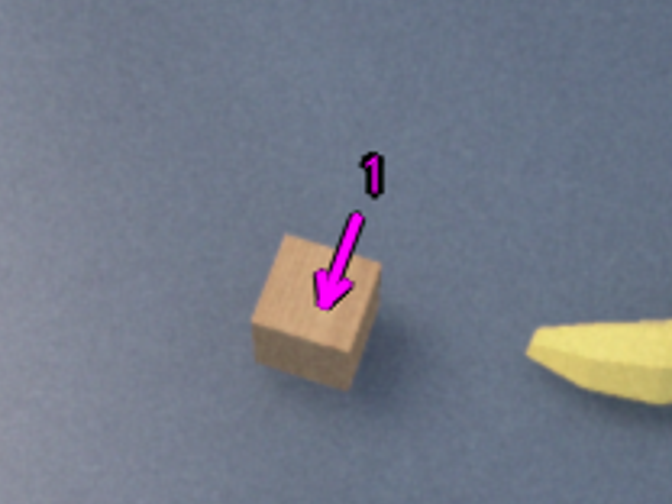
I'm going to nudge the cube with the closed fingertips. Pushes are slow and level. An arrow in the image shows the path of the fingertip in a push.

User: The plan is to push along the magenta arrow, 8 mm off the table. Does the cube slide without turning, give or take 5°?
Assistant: Yes
